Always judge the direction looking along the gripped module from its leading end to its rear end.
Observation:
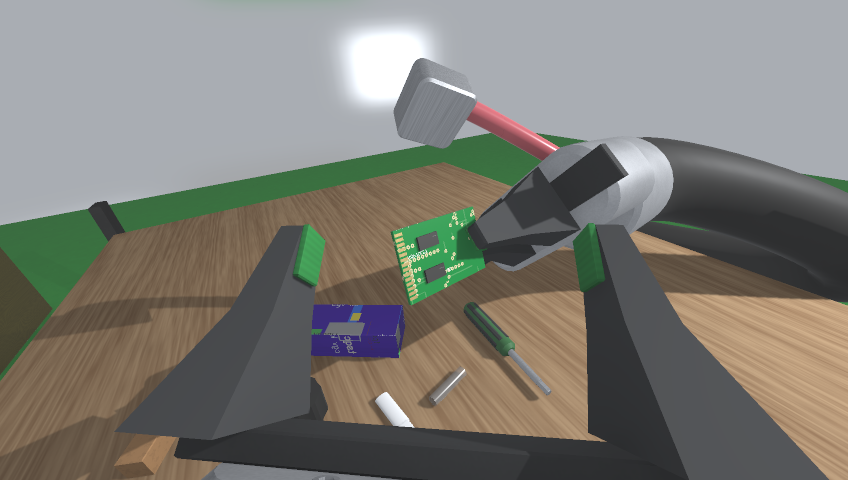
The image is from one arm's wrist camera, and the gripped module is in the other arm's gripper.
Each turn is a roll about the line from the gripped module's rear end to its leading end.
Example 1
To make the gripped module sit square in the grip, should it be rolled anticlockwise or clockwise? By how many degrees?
Anticlockwise, 26 degrees
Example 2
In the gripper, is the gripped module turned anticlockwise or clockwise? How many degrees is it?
Clockwise, 26 degrees
